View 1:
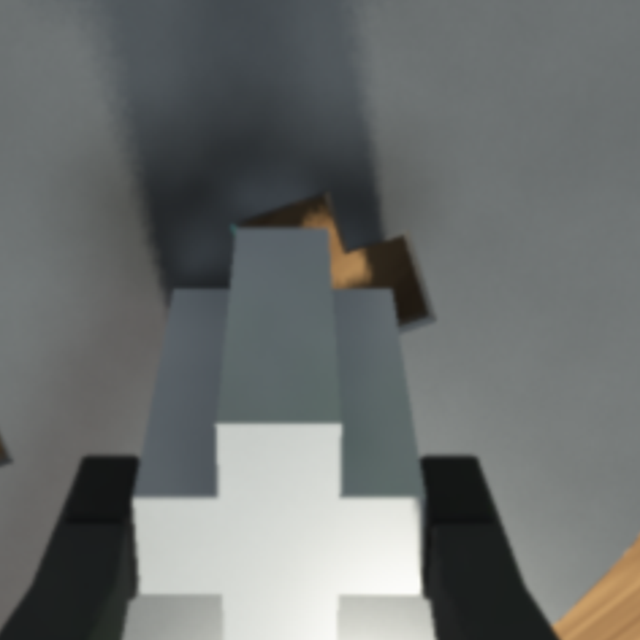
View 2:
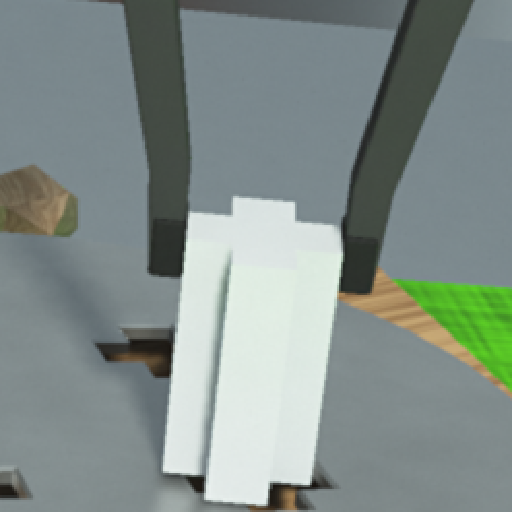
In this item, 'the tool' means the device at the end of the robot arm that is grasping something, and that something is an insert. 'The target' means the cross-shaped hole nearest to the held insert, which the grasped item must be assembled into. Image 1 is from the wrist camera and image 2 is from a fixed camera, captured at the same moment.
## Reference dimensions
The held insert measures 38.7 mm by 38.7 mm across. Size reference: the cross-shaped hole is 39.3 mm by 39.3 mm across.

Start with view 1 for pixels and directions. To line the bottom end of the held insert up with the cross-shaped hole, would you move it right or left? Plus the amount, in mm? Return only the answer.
right, 6.3 mm
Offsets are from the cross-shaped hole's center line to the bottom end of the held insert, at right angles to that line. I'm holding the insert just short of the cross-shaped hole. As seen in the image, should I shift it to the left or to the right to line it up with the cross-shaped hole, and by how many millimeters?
To the right, 6.3 mm
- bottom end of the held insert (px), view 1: [282, 329]
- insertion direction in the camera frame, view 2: [-0.13, 0.93, 0.35]
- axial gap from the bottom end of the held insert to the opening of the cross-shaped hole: 4.0 mm
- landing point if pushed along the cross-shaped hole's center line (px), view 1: [282, 322]
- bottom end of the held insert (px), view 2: [236, 462]
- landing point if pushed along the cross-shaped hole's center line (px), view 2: [234, 475]
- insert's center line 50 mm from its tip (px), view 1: [280, 475]
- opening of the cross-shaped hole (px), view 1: [315, 312]
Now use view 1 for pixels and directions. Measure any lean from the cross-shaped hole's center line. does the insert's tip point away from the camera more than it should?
no
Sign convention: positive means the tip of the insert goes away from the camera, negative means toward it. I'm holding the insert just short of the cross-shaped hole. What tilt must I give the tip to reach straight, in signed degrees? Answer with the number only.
7
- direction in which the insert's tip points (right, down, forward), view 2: [-0.09, 0.88, 0.46]
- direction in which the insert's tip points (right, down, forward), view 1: [0.00, -0.53, 0.85]
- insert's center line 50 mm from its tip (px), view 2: [256, 296]
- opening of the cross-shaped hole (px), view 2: [257, 475]
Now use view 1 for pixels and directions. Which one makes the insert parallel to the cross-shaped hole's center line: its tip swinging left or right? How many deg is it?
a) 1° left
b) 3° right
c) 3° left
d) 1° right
c
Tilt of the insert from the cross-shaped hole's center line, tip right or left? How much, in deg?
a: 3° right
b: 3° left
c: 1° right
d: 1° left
a
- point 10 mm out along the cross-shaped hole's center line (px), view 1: [318, 329]
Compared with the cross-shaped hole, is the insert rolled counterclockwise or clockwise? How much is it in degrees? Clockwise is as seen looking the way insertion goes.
clockwise, 19°
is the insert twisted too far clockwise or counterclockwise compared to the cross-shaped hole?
clockwise
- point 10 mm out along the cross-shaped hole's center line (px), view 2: [262, 441]
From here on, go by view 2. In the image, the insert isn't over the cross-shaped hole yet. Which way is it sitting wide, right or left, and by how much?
Left, 6.0 mm
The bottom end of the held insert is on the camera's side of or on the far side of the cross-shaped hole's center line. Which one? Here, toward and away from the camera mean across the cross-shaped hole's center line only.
camera's side
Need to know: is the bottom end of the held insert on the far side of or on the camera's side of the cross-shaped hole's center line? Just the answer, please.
camera's side
